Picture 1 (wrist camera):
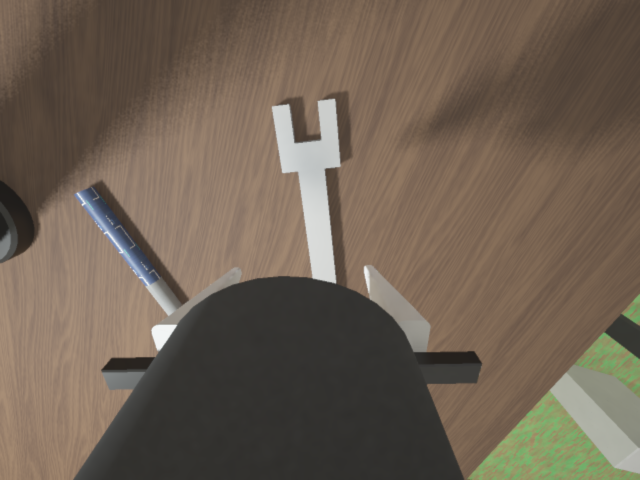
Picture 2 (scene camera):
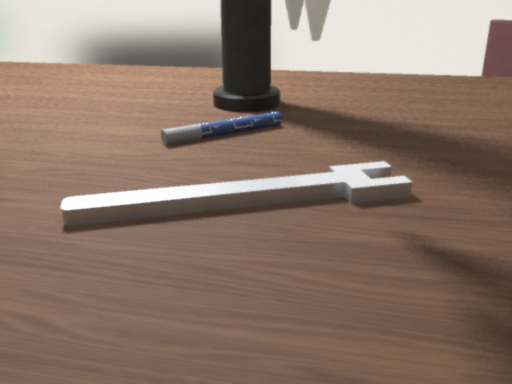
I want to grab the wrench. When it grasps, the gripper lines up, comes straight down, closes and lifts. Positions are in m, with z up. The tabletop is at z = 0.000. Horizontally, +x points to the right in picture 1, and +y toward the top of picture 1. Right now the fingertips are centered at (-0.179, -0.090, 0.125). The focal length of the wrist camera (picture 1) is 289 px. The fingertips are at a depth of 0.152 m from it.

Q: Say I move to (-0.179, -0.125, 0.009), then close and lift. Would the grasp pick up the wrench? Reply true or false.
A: true

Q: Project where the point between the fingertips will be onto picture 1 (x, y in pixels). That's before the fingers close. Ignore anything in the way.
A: (309, 242)

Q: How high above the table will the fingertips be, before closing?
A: 0.009 m

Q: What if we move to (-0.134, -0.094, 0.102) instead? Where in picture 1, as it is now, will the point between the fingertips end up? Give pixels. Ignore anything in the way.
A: (378, 257)

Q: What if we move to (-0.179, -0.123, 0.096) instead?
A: (306, 292)
